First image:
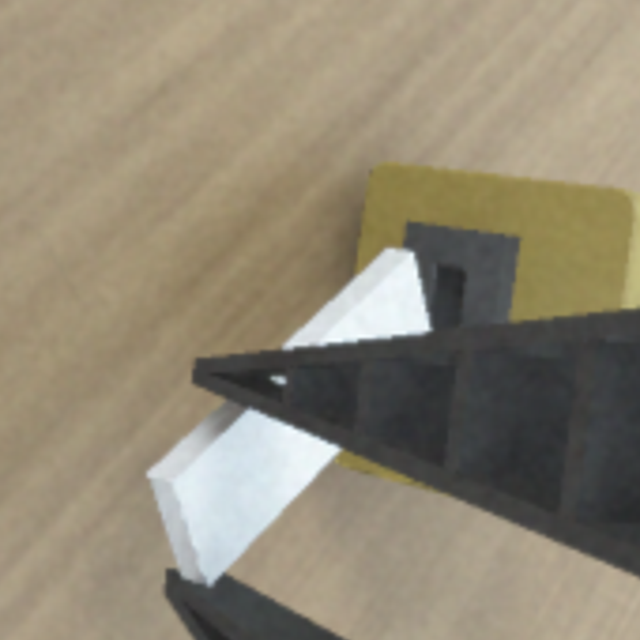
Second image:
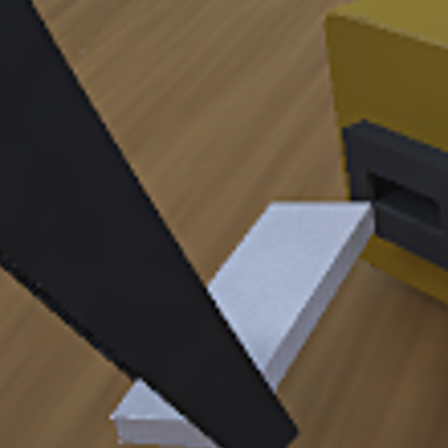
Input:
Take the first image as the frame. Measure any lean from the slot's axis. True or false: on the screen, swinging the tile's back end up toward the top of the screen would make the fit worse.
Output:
False
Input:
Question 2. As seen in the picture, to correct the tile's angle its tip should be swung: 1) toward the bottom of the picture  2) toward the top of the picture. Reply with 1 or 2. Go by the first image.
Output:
1
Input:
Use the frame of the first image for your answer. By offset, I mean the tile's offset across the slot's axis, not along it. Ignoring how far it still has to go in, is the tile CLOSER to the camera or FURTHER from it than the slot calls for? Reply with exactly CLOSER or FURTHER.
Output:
CLOSER
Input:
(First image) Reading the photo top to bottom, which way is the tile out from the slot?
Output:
Toward the top
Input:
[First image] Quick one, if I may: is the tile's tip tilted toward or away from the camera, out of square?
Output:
Toward
